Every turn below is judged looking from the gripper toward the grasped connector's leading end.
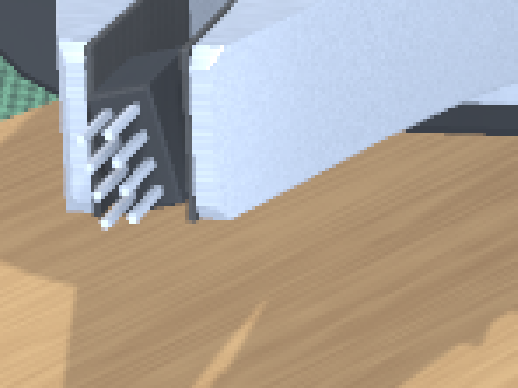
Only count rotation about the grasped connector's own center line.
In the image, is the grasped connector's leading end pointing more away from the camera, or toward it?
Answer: Toward
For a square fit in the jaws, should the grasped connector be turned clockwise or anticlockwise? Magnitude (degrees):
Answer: 13.7° anticlockwise
